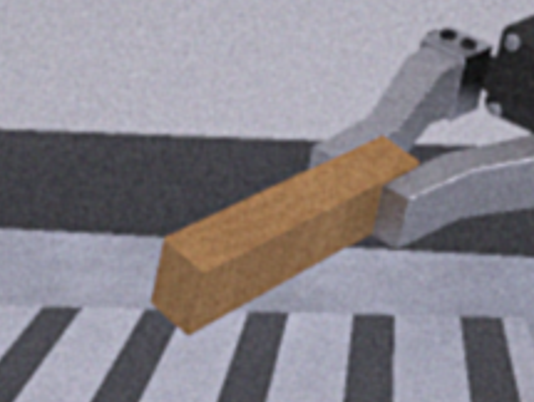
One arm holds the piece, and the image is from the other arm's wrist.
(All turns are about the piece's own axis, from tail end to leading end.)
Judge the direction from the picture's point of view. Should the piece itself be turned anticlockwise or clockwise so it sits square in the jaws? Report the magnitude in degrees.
Anticlockwise, 9°
